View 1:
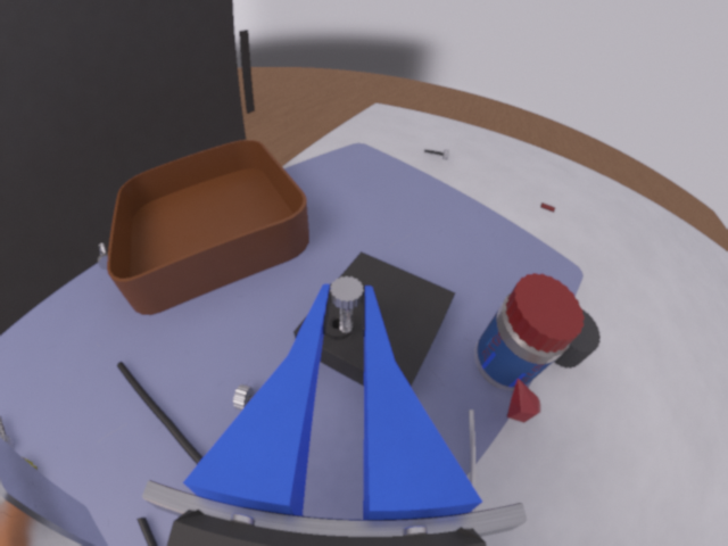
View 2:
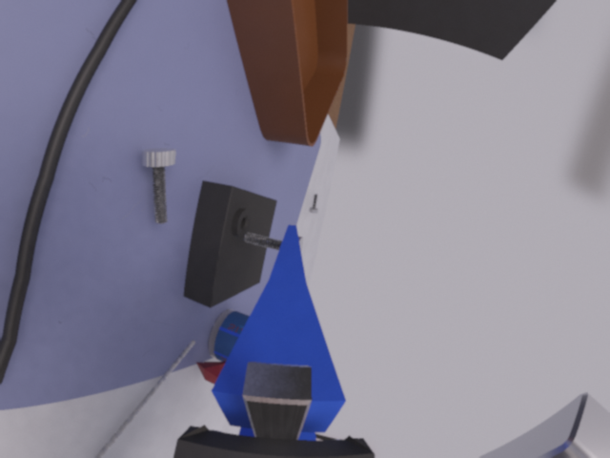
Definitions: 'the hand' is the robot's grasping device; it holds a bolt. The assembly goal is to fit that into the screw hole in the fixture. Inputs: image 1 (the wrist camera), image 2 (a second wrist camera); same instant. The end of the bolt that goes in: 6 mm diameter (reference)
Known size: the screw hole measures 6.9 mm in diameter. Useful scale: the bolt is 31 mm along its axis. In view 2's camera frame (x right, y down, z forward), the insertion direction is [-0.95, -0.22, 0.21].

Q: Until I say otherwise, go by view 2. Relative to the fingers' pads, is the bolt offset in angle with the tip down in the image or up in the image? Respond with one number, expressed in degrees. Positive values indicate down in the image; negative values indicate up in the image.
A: 0

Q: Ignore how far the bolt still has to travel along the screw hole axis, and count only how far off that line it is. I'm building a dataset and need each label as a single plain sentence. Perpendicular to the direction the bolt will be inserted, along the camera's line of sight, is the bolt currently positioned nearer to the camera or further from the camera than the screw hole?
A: It is positioned nearer to the camera.

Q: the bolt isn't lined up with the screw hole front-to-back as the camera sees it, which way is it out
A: forward, toward the camera

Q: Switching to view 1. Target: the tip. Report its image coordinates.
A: (345, 328)

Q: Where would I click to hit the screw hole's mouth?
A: (337, 322)

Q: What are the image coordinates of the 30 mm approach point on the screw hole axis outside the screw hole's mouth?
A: (337, 287)

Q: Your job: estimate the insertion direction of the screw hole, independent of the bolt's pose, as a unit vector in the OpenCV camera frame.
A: [-0.06, 0.67, 0.74]

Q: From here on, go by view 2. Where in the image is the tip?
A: (246, 237)

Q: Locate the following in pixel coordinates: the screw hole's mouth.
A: (244, 223)

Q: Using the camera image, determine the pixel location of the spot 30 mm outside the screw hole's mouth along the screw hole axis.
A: (293, 235)

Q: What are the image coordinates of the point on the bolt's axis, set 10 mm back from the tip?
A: (262, 241)

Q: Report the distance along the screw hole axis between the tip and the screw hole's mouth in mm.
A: 4.5 mm

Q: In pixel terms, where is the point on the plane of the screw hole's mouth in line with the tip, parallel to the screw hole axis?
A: (239, 235)

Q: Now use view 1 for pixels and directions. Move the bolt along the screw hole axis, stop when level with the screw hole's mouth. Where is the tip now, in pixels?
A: (345, 332)
